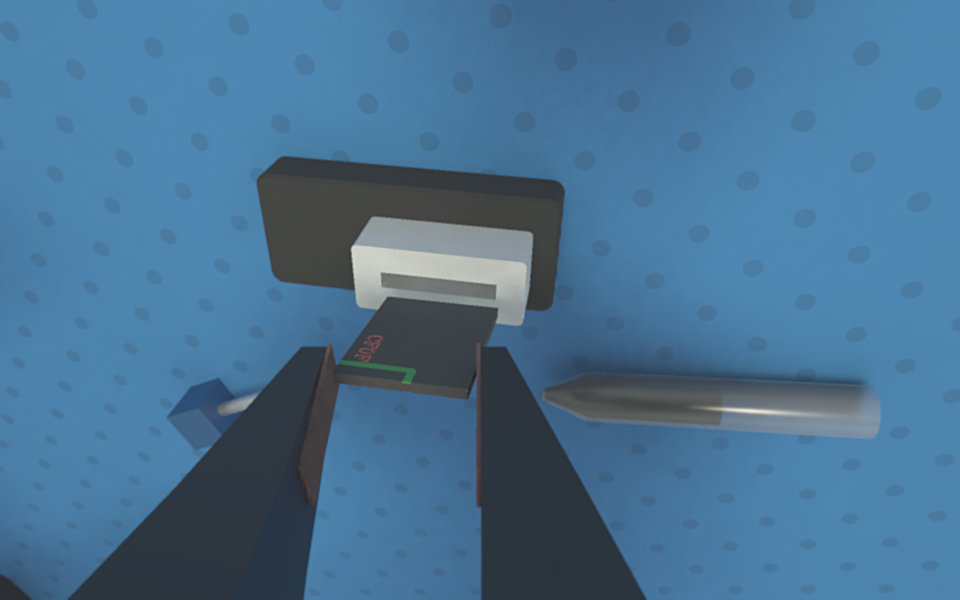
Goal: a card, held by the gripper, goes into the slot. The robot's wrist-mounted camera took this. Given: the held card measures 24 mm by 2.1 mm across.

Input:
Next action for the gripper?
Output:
Swing the card's tail end 4° to the right and 8° further from the camera, pivoting on its leading end. Shift the card 2 mm to the left. Then guide it straight in.
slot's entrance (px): (438, 286)
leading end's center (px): (442, 306)
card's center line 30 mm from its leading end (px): (401, 380)
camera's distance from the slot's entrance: 14.9 cm
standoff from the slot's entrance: 7 mm
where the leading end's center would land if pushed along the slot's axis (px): (448, 289)
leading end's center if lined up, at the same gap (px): (431, 302)
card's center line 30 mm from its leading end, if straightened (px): (406, 401)
